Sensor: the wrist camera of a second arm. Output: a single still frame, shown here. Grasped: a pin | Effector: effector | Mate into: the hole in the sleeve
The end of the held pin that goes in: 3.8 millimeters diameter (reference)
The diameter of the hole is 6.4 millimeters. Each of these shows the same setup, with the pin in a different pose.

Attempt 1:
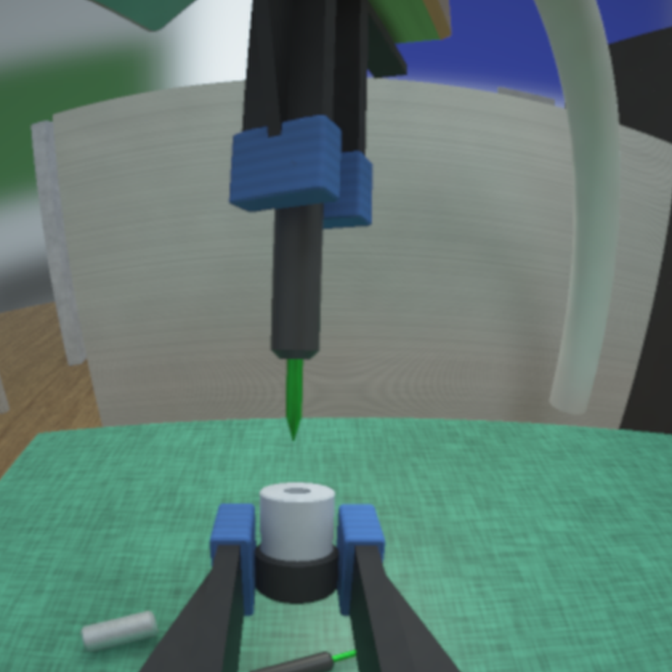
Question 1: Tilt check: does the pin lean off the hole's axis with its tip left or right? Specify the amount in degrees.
0 degrees
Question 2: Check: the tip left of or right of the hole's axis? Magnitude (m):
left, 0.0010 m
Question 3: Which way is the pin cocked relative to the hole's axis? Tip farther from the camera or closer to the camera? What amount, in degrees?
farther, 1 degree
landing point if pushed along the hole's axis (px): (292, 490)

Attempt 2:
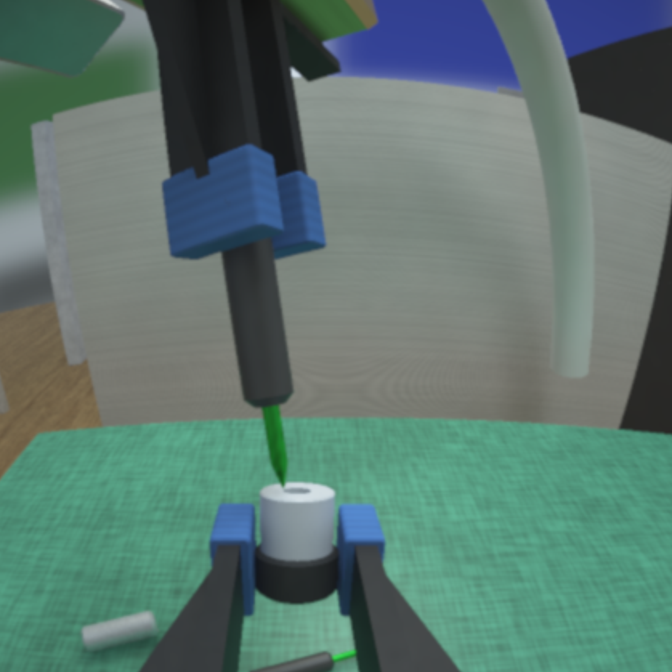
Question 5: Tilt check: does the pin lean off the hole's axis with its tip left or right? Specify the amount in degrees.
right, 9 degrees
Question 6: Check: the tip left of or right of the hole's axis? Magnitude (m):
left, 0.0031 m
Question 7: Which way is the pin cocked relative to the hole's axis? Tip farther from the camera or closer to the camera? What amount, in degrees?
farther, 1 degree
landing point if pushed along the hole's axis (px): (283, 496)

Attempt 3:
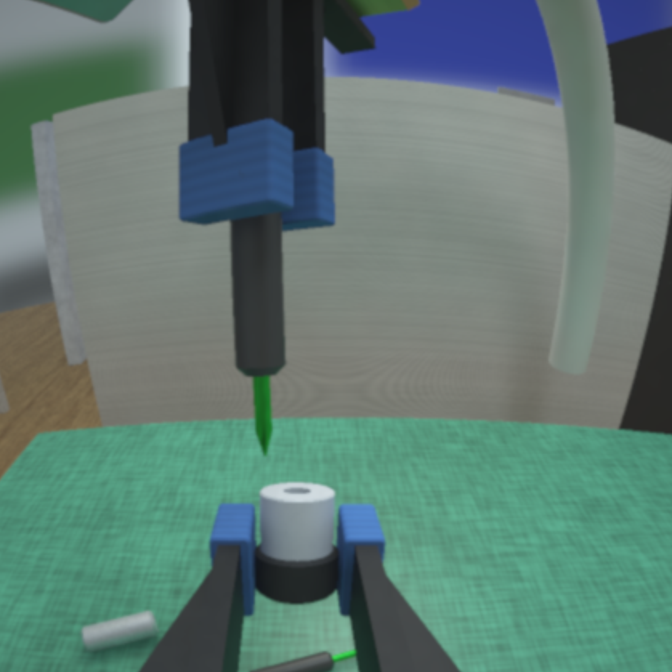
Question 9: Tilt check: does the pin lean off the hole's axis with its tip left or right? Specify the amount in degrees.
right, 3 degrees
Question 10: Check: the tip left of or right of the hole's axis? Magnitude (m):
left, 0.0072 m
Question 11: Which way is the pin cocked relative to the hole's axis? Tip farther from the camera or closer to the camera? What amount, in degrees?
farther, 5 degrees
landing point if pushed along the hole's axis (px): (265, 491)

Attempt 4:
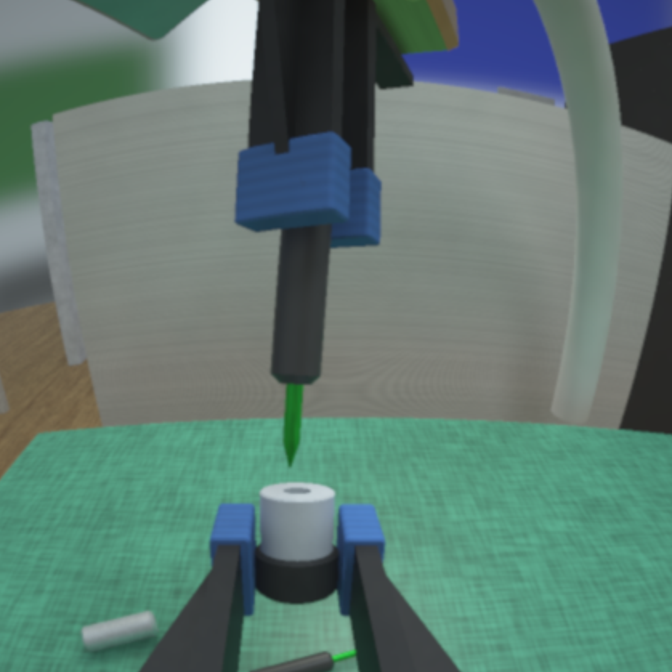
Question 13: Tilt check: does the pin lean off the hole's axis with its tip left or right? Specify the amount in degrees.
left, 3 degrees
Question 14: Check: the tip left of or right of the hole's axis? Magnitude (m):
left, 0.0017 m
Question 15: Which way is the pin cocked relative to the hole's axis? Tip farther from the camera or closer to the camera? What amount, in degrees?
closer, 1 degree
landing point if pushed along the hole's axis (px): (289, 494)

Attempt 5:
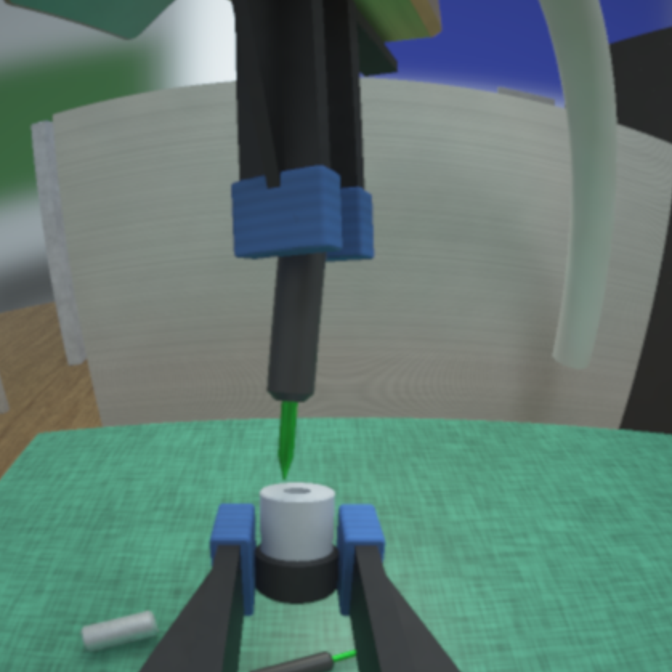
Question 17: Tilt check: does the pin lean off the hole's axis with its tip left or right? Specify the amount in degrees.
left, 3 degrees
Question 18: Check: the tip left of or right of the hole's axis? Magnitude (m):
left, 0.0030 m
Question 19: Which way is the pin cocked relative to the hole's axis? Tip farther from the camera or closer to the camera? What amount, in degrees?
closer, 1 degree
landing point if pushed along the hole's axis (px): (284, 489)

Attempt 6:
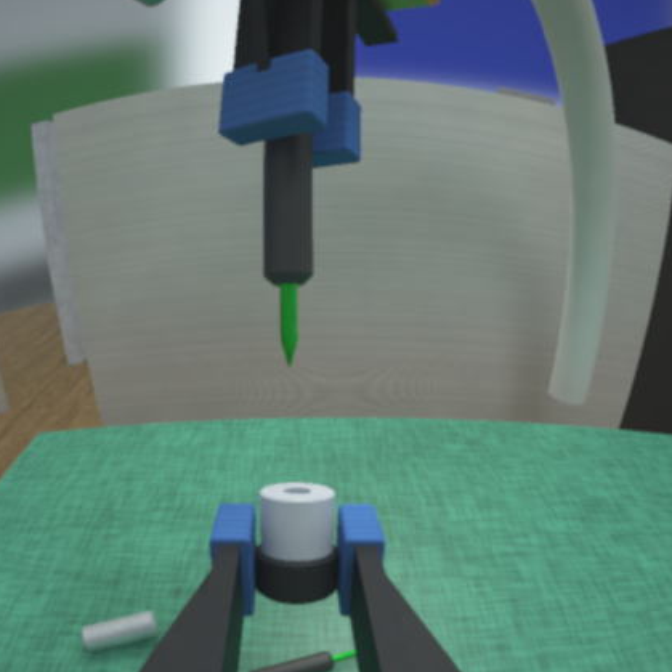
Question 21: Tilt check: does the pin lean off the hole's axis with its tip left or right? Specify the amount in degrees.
right, 2 degrees
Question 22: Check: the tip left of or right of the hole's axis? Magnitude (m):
left, 0.0021 m
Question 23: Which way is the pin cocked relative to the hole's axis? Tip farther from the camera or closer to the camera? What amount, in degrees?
farther, 1 degree
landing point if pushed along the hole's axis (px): (287, 490)

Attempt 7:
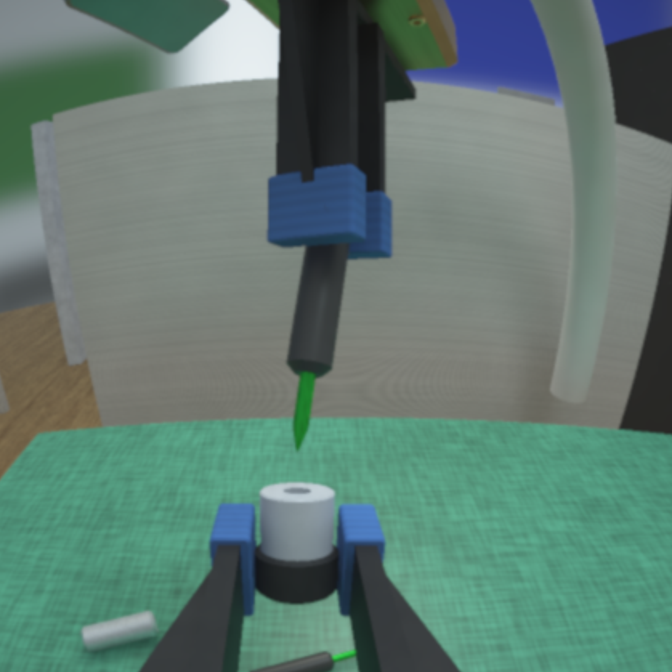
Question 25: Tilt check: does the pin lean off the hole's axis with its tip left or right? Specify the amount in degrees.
left, 7 degrees
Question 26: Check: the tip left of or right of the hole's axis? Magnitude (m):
left, 0.0002 m
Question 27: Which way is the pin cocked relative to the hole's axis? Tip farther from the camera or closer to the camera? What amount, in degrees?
closer, 14 degrees
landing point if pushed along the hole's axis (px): (296, 488)

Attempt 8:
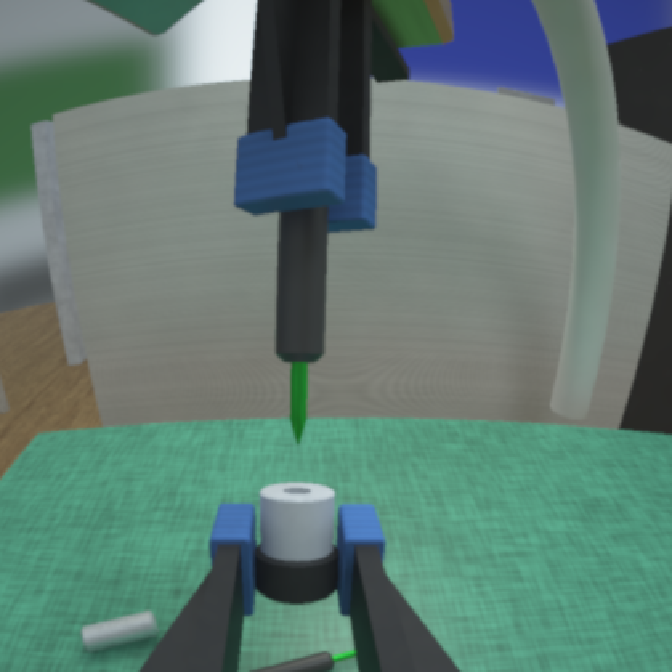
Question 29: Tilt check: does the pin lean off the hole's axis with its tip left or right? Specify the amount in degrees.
0 degrees
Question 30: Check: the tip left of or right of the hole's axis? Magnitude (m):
0.0000 m
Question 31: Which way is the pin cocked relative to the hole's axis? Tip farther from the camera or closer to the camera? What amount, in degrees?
0 degrees
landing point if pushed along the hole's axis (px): (297, 490)
